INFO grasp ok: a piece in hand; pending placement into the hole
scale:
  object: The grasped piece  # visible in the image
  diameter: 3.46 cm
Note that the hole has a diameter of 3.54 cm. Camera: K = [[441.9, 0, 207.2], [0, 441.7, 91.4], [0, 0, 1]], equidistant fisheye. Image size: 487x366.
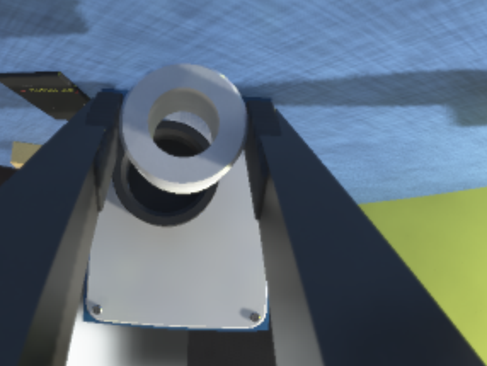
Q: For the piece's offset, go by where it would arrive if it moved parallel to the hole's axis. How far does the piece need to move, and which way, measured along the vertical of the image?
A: 2.4 mm toward the bottom
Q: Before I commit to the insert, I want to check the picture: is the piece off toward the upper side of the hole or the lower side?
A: It's off toward the upper side in the picture.
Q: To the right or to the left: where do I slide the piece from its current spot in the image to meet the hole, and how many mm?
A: To the left, 6.8 mm
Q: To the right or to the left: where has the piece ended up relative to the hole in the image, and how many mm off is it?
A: To the right, 6.8 mm
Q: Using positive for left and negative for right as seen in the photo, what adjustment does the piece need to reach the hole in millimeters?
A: +6.8 mm
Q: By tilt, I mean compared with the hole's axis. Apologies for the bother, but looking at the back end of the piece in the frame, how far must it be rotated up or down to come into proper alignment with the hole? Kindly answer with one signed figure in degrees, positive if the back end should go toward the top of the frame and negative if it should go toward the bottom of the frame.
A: +3.2°
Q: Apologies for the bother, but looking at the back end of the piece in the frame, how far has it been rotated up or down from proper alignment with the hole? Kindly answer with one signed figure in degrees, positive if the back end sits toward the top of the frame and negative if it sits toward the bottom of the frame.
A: -3.2°
